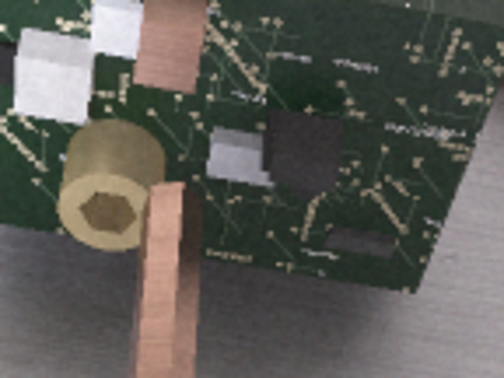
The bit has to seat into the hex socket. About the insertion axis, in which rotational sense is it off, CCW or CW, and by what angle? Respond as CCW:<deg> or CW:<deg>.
CCW:19
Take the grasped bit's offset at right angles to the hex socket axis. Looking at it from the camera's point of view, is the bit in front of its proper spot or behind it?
front
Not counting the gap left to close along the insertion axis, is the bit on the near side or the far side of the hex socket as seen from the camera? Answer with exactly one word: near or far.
near
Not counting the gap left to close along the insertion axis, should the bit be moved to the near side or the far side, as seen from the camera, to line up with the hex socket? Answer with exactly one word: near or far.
far
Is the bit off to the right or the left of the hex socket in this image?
The right
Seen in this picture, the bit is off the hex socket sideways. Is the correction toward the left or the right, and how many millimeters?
Toward the left, 9 mm
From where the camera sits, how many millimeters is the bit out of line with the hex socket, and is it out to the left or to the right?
9 mm, to the right
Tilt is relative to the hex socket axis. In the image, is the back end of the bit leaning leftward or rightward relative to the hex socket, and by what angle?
Rightward, 2°
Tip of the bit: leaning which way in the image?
Left
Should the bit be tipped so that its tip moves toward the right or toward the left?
Its tip should move toward the right.
